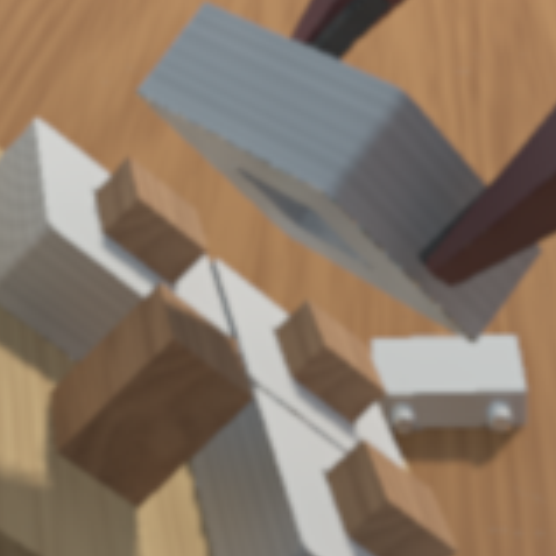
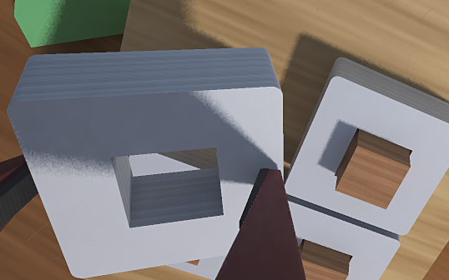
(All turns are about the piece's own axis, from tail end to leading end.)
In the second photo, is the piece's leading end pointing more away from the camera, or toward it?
Away
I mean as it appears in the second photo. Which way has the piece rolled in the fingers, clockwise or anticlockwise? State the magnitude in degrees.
2° clockwise
